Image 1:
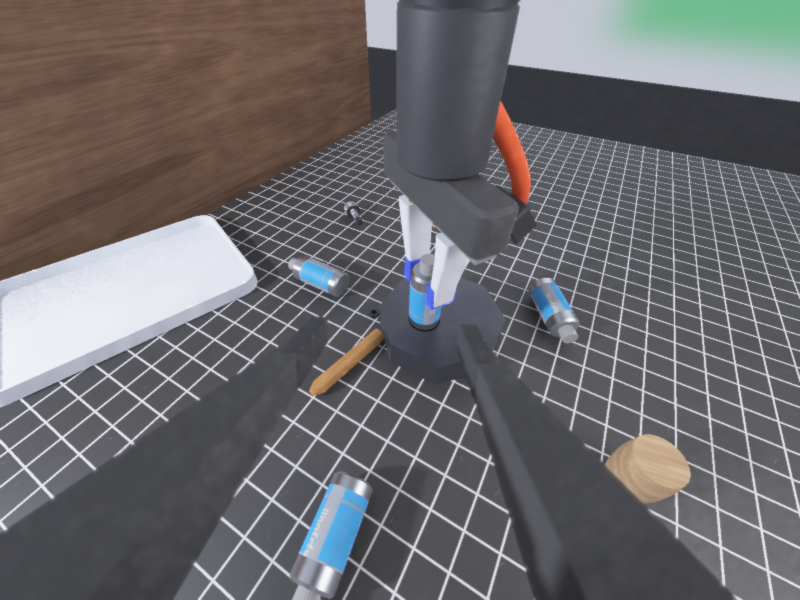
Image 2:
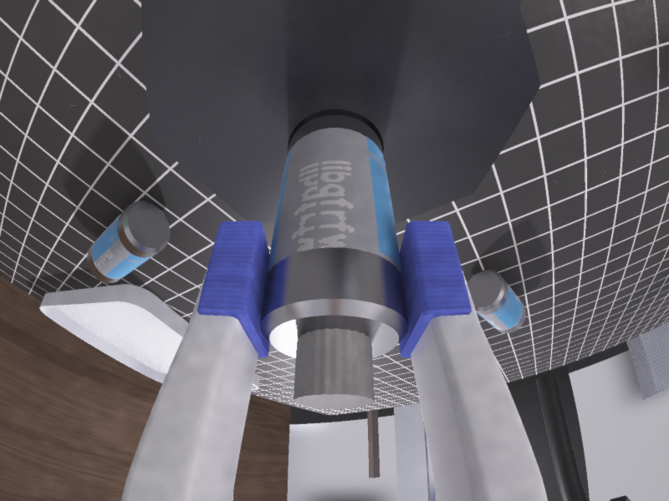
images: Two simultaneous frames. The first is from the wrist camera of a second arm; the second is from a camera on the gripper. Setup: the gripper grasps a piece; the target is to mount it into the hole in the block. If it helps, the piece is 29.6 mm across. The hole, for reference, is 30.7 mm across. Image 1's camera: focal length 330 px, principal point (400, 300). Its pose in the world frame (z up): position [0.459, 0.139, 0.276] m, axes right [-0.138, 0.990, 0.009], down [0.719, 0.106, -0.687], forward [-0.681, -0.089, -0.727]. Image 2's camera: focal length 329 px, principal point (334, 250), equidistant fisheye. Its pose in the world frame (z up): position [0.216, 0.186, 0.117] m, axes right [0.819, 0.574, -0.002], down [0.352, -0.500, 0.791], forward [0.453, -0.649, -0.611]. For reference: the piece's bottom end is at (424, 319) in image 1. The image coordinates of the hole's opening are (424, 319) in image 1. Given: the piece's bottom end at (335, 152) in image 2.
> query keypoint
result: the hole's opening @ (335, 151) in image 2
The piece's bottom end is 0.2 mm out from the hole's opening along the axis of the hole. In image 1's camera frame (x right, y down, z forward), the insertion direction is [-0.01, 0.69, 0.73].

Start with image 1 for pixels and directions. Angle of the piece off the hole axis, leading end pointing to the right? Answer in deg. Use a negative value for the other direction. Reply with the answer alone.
0
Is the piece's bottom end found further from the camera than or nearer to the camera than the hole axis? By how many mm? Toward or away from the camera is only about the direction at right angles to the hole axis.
0.0 mm
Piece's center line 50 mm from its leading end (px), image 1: (427, 281)
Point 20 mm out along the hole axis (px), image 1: (425, 305)
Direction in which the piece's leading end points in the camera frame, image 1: [-0.01, 0.69, 0.73]
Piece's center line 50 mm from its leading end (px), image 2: (334, 288)
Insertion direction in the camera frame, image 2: [0.00, -0.79, 0.61]
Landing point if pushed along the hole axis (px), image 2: (335, 151)
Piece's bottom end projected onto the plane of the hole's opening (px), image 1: (424, 319)
